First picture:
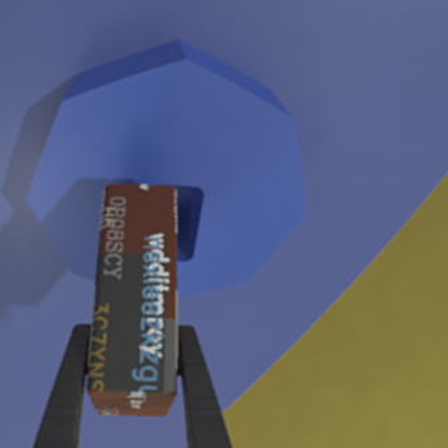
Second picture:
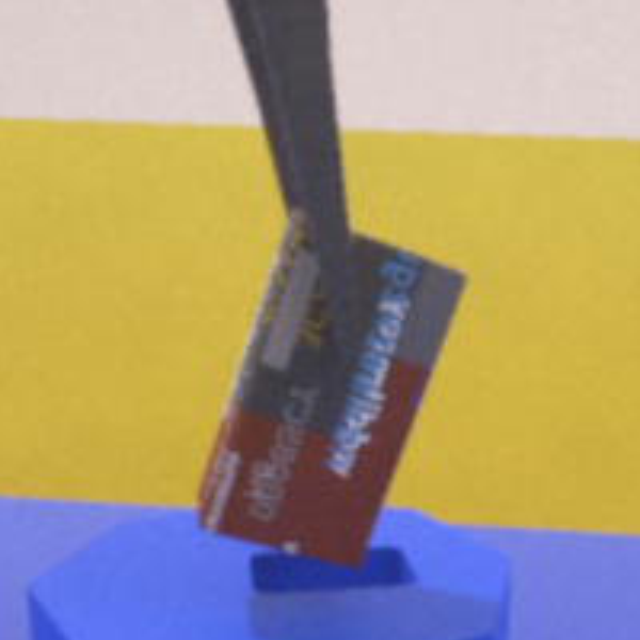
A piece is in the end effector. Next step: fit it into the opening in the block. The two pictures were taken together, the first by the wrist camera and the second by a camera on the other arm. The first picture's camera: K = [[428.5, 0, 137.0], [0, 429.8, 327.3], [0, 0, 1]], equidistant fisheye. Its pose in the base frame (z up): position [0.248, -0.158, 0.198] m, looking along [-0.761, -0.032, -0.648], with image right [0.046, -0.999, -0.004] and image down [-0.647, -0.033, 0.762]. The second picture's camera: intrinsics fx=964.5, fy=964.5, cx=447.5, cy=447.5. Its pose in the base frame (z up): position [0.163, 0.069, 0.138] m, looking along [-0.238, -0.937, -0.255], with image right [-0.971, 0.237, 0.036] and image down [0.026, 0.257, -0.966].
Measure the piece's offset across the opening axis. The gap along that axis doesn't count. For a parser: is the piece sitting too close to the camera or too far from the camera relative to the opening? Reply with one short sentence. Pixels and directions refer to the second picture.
It is too close to the camera.
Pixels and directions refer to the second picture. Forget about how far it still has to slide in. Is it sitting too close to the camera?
Yes
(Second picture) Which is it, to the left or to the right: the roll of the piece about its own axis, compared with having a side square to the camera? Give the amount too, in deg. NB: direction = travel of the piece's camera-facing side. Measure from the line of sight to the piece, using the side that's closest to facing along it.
Right, 12 degrees
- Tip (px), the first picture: [139, 216]
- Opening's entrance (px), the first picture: [167, 225]
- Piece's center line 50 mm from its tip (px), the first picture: [134, 331]
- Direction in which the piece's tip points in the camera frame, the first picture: [0.04, -0.93, 0.37]
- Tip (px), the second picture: [276, 531]
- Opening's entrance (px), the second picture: [331, 568]
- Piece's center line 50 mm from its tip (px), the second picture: [342, 345]
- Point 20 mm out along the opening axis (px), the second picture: [332, 498]
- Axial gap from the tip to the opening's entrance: 16 mm
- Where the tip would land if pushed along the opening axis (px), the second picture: [277, 591]
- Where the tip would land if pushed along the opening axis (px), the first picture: [139, 195]
